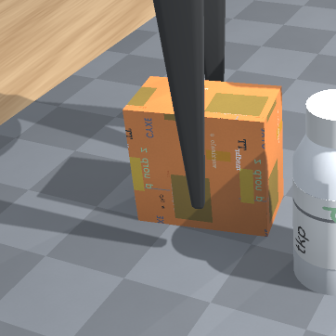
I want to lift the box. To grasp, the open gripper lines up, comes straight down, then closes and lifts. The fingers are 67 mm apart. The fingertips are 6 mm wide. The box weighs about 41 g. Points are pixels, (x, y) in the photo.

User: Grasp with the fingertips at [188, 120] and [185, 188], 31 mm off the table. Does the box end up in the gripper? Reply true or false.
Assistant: true
